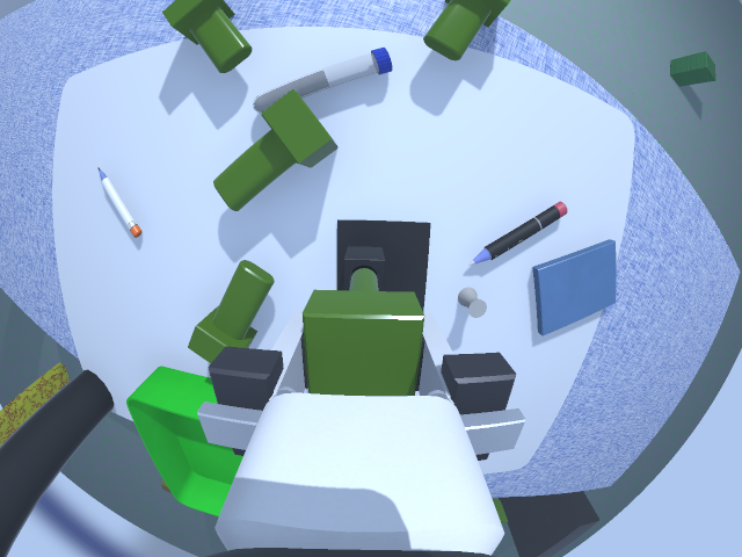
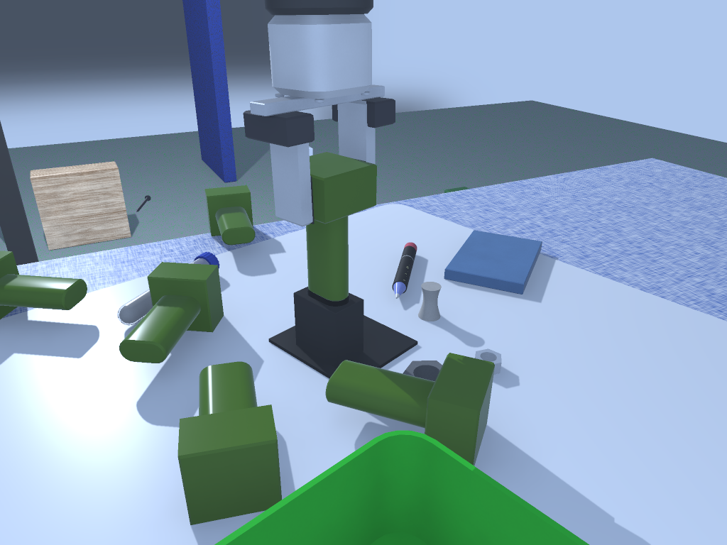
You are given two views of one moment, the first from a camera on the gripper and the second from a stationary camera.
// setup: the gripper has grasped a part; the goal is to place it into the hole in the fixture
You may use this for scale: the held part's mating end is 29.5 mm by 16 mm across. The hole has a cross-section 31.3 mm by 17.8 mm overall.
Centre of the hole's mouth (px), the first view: (363, 289)
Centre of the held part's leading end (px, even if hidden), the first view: (363, 290)
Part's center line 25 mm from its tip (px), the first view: (363, 306)
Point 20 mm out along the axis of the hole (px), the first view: (363, 301)
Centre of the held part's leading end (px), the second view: (328, 292)
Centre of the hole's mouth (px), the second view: (328, 295)
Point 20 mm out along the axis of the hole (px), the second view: (327, 267)
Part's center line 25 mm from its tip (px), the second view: (327, 256)
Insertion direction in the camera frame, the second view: [-0.01, 0.90, 0.44]
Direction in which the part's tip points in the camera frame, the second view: [-0.01, 0.90, 0.44]
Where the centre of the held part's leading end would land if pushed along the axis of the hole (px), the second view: (328, 295)
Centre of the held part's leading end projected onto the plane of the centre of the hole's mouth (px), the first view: (363, 289)
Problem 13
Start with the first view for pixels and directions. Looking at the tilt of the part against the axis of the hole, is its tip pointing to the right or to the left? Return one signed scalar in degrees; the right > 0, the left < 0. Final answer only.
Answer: 0
